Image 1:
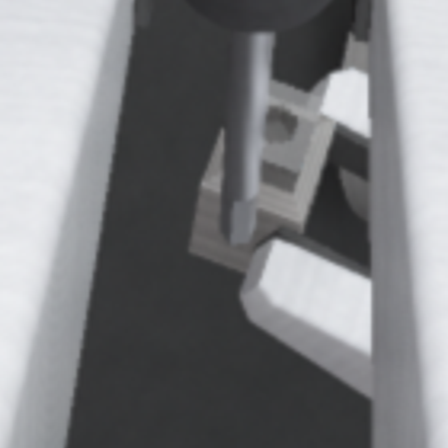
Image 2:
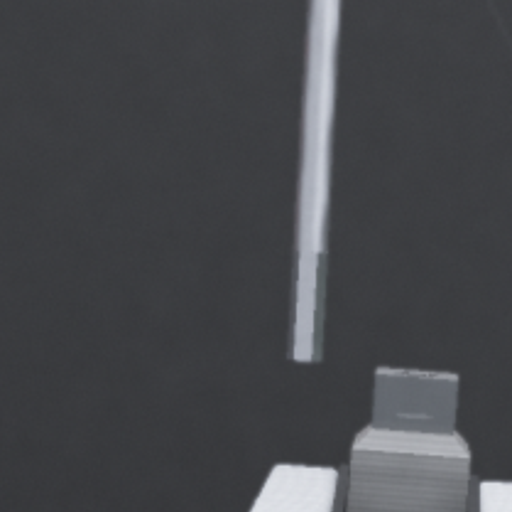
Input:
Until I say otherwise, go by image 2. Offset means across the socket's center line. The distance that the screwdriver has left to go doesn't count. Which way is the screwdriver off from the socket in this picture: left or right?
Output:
left

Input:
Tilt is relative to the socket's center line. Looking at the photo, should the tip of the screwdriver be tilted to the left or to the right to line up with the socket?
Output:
To the left.

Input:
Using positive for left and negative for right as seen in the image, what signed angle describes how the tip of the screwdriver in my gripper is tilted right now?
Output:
-2°

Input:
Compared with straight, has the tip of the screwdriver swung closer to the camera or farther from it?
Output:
closer

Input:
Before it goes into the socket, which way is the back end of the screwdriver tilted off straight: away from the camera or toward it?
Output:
The back end is tilted 3° away from the camera.

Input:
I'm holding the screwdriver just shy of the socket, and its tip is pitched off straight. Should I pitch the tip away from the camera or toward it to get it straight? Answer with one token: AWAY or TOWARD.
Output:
AWAY
